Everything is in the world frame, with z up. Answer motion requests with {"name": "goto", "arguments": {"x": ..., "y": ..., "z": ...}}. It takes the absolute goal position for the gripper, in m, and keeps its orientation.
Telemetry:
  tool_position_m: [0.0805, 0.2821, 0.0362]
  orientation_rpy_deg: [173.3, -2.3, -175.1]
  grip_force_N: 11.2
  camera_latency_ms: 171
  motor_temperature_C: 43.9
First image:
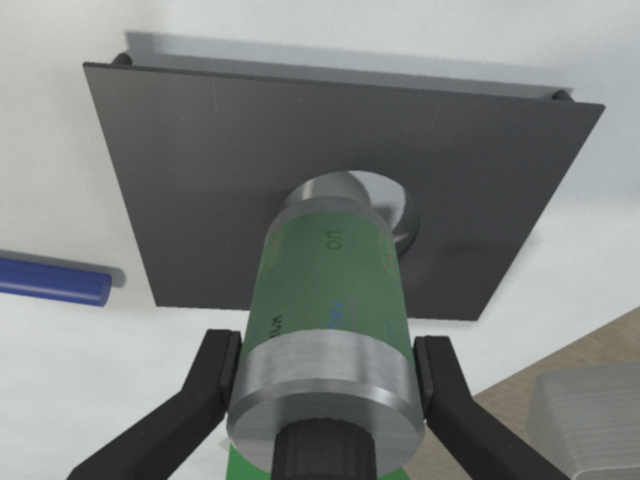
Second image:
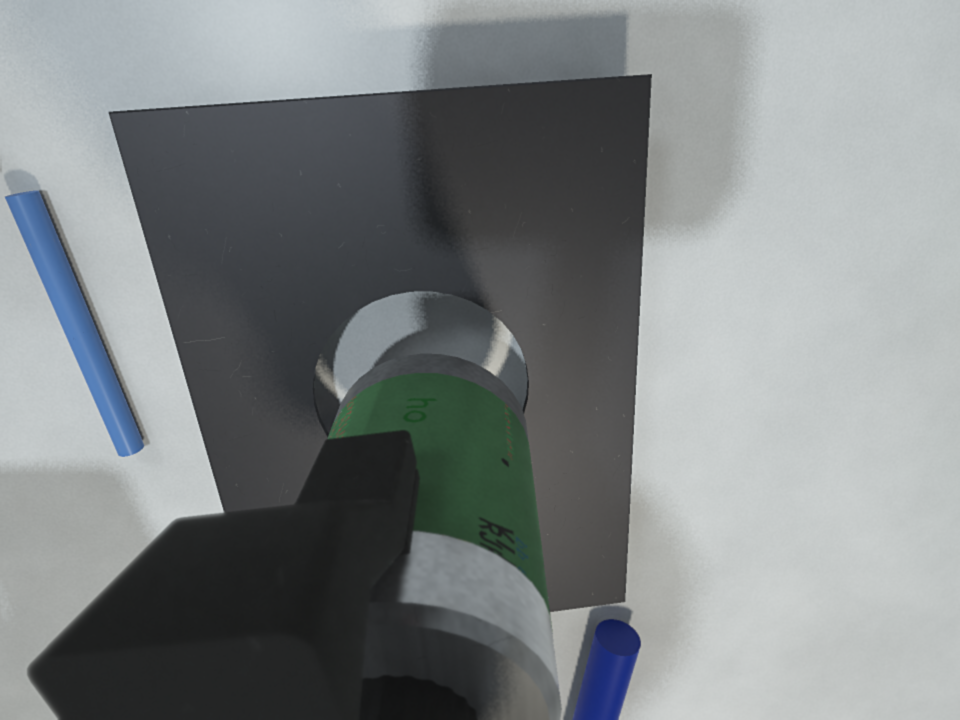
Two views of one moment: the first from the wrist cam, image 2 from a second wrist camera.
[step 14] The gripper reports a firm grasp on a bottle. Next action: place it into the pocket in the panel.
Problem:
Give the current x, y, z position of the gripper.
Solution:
[0.0805, 0.2821, 0.0362]

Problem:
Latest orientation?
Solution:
[173.3, -2.3, -175.1]
